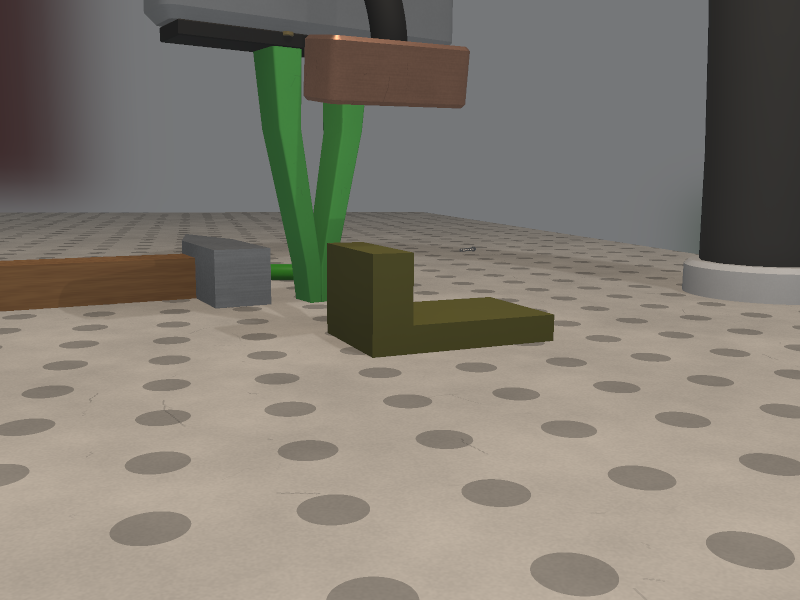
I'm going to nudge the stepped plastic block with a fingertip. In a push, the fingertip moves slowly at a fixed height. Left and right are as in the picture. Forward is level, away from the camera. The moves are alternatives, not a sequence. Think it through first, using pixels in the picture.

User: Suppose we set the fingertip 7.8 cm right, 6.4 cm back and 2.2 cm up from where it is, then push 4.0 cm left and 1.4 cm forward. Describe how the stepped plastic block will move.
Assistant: Center of mass: (415, 310)
Path: (502, 271) to (396, 265)
Looking along the push, its line passes 2.5 cm left of the center of mass.
Pushing on the left turns it clockwise.
Answer: It slides, and turns clockwise by about 15° (seen from above).

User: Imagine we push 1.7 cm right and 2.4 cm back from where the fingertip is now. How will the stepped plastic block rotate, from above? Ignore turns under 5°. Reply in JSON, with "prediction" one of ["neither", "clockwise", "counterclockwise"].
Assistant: Center of mass: (415, 310)
Path: (314, 299) to (346, 308)
Looking along the push, its line passes 2.3 cm right of the center of mass.
Pushing on the right turns it counterclockwise.
Answer: {"prediction": "counterclockwise"}

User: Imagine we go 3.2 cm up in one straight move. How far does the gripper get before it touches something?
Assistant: Path of the gripper's tip: (314, 299) to (313, 230)
Height above the table: 1.2 cm to 4.4 cm
Nothing is in the way.
Answer: All the way

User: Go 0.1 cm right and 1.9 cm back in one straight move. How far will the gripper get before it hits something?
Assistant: Path of the gripper's tip: (314, 299) to (312, 306)
Height above the table: 1.2 cm to 1.2 cm
After 1.0 cm, a finger hits the stepped plastic block at (326, 242).
Answer: About 1.0 cm

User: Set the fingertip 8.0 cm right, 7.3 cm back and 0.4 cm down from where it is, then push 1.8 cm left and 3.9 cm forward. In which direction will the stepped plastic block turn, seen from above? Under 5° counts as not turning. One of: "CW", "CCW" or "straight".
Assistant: Center of mass: (415, 310)
Path: (510, 342) to (454, 322)
Looking along the push, its line passes 1.1 cm right of the center of mass.
Pushing on the right turns it counterclockwise.
Answer: CCW

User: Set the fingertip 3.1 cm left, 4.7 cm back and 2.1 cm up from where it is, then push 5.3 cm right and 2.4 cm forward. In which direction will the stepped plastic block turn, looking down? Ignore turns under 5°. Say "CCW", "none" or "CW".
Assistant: Center of mass: (415, 310)
Path: (221, 266) to (359, 260)
Looking along the push, its line passes 1.3 cm left of the center of mass.
Pushing on the left turns it clockwise.
Answer: CW
